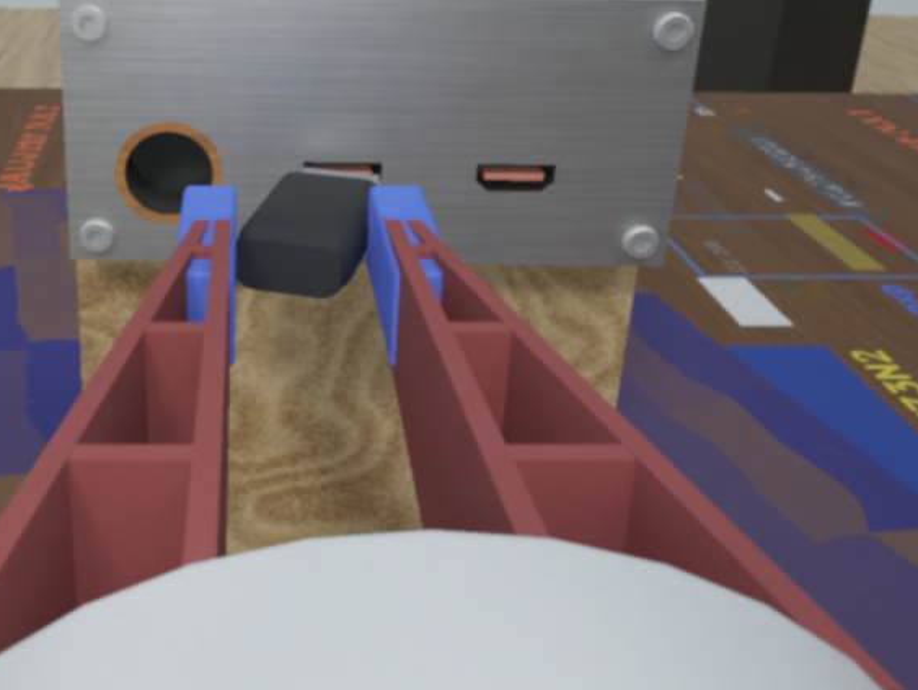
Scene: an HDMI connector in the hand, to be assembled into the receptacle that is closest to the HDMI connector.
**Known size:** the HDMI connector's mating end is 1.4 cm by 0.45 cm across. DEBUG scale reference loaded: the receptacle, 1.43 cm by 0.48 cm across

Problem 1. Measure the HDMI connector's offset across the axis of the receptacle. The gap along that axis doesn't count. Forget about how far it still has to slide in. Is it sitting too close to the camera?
Yes
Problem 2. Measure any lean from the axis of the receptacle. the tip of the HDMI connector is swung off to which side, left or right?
right
